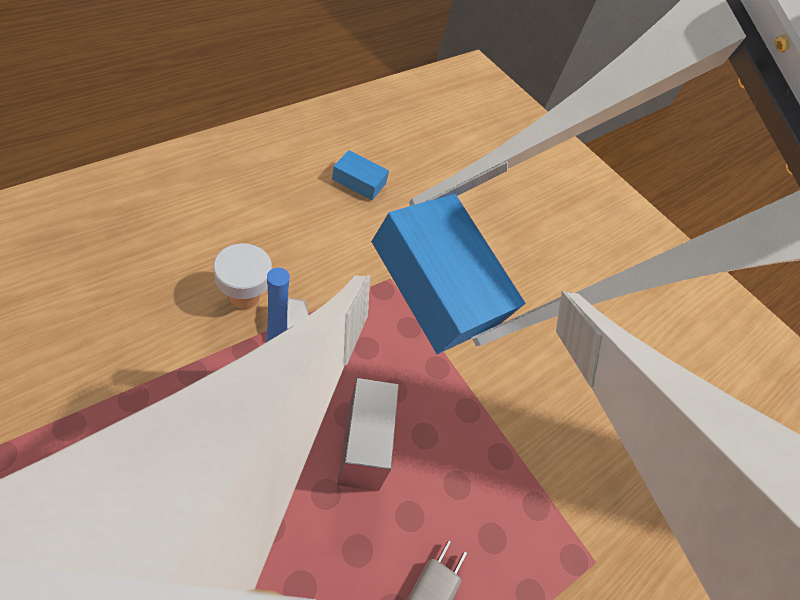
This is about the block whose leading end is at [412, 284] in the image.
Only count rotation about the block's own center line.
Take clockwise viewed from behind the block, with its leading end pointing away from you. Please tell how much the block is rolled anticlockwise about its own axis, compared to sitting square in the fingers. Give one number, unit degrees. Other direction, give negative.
-9.4
